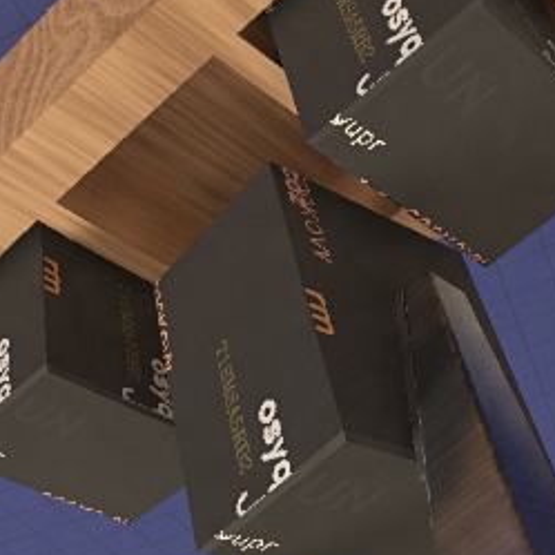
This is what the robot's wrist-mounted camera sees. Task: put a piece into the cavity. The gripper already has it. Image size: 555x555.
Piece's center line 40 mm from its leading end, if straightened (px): [379, 499]
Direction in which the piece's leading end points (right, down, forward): [-0.26, -0.60, 0.76]
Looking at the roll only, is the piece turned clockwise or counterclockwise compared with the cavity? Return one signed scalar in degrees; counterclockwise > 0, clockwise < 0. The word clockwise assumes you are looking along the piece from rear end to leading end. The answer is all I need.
8
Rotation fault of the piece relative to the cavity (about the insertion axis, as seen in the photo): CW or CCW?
CCW
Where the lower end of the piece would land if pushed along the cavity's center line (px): [295, 210]
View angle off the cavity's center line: 44 degrees
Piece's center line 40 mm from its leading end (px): [379, 499]
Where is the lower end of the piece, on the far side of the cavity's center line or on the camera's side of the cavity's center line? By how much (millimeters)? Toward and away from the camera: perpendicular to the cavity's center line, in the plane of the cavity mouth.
Far side, 4.5 mm
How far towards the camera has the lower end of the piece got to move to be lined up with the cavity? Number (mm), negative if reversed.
4.5
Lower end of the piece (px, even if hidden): [310, 265]
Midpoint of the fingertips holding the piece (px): [342, 373]
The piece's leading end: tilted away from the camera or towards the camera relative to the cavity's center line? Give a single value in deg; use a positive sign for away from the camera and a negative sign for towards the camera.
0
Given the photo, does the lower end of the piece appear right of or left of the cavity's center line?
Right
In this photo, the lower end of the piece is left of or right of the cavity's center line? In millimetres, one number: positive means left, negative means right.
-7.6
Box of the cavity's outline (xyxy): [55, 54, 414, 319]
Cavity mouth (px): [240, 202]
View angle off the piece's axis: 48 degrees
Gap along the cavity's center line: 11.7 mm
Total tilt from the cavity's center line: 0 degrees
